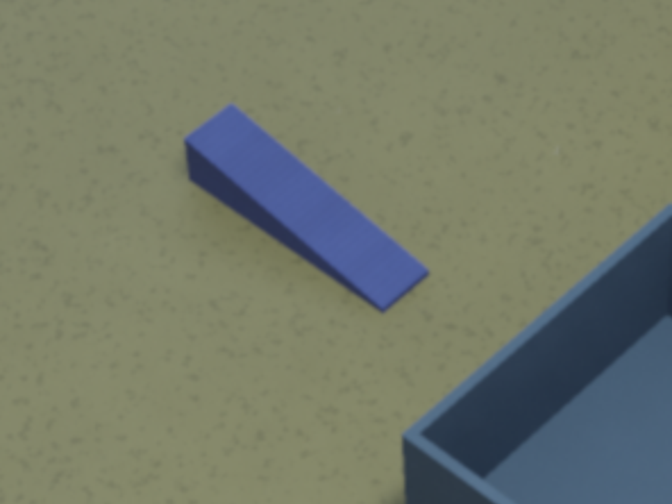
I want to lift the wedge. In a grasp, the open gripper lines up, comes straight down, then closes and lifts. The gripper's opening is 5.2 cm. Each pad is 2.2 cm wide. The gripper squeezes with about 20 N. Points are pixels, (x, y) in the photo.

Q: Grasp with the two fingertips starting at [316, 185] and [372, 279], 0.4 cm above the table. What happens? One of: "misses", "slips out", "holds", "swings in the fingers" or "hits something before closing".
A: hits something before closing
